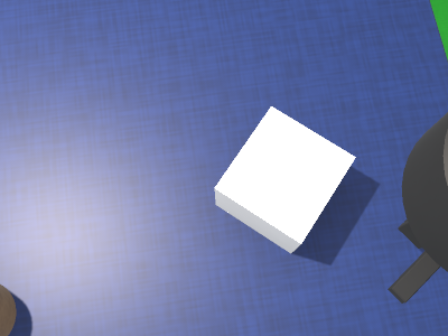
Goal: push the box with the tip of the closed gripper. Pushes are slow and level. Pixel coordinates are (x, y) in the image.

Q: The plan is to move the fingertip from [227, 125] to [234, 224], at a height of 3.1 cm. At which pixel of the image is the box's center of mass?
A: [281, 182]

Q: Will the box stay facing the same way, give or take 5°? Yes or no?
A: No
